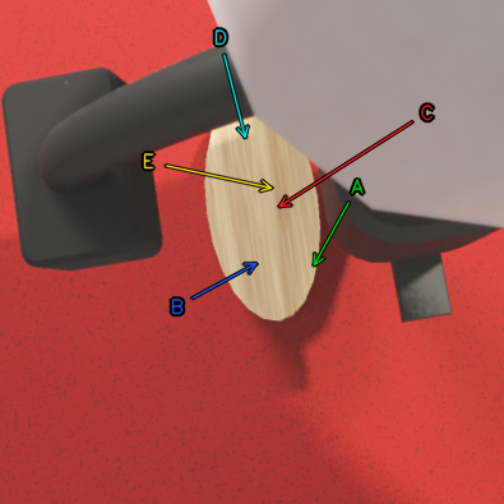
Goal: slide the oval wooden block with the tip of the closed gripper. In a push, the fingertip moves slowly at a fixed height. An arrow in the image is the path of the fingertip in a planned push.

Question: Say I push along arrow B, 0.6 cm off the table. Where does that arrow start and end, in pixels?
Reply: From (192, 298) to (255, 263)

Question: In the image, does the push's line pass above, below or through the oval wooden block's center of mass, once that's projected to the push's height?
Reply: Below it

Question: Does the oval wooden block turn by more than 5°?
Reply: Yes
